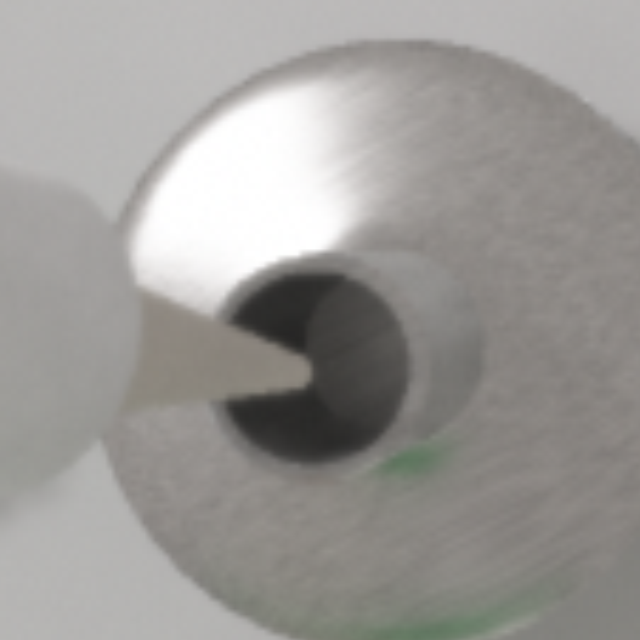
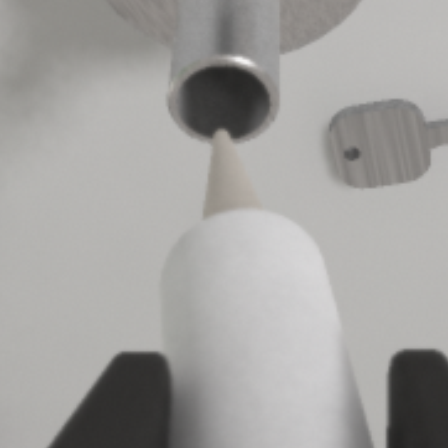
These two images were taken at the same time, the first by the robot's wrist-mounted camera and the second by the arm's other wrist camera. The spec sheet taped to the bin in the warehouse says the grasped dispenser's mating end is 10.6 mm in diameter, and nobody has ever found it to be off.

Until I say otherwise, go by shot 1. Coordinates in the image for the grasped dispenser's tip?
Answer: (296, 372)
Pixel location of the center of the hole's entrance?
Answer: (313, 367)
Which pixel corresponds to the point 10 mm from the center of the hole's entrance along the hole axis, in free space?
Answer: (290, 373)
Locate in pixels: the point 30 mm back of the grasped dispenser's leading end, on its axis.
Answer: (77, 342)
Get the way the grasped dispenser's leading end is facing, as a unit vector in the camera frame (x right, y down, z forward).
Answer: [0.22, 0.15, 0.96]
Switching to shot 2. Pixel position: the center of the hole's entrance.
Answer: (223, 103)
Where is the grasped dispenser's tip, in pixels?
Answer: (221, 136)
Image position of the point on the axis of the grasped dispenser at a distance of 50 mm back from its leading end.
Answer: (250, 333)
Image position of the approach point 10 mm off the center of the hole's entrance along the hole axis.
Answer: (220, 148)
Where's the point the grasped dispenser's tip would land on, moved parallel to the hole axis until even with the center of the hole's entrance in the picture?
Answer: (223, 103)
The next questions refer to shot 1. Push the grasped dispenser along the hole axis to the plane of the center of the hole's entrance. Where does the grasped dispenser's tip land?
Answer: (313, 367)
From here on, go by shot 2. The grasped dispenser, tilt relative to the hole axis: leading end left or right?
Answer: left
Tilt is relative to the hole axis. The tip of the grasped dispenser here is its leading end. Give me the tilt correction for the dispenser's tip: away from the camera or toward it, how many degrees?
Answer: Toward the camera, 16°
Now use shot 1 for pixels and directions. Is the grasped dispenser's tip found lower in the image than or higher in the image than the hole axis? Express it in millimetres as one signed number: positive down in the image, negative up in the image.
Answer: 0.0
